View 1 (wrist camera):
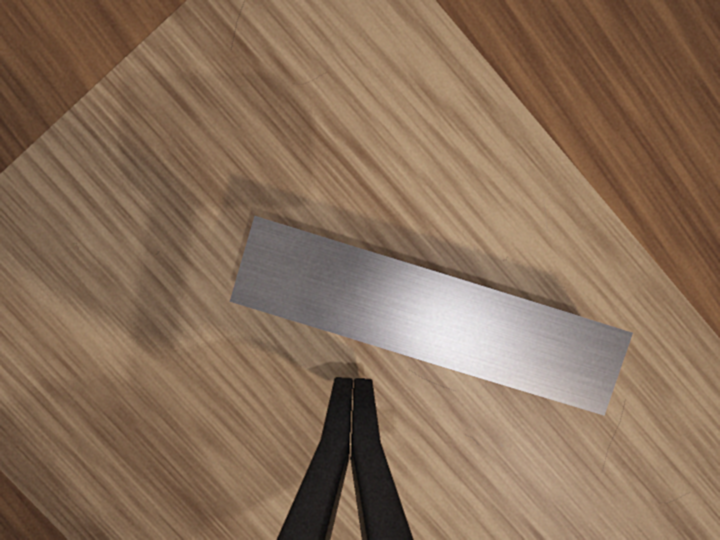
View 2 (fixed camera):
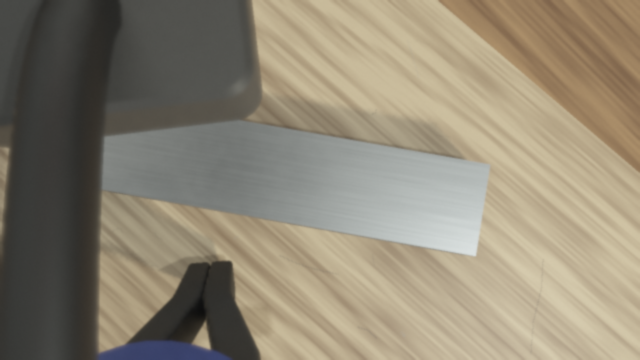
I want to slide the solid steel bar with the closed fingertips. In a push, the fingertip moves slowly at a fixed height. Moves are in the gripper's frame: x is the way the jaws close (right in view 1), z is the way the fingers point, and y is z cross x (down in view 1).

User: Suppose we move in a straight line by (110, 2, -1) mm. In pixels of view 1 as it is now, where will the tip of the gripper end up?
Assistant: (612, 405)

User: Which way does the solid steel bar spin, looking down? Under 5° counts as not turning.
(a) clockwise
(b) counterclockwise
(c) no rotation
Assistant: c
